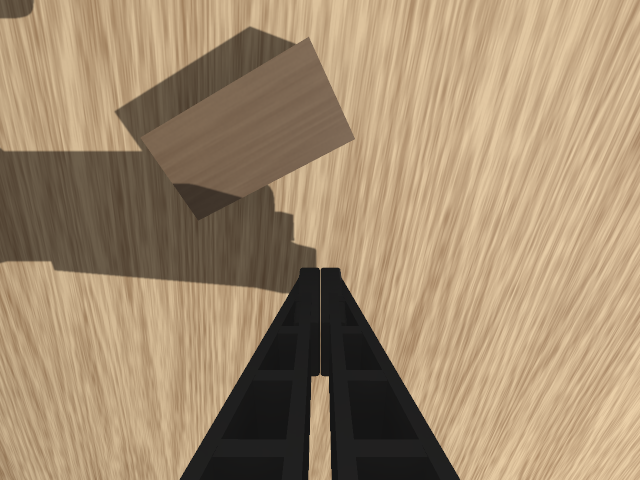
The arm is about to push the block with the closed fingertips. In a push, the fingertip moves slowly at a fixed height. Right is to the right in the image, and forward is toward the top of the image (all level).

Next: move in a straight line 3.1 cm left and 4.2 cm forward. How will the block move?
It slides, and turns clockwise by about 40° (seen from above).

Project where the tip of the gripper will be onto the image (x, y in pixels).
(218, 172)

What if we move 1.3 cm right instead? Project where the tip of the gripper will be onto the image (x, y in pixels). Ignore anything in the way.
(356, 292)

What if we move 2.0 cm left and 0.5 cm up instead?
(261, 299)

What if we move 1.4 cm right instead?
(359, 291)
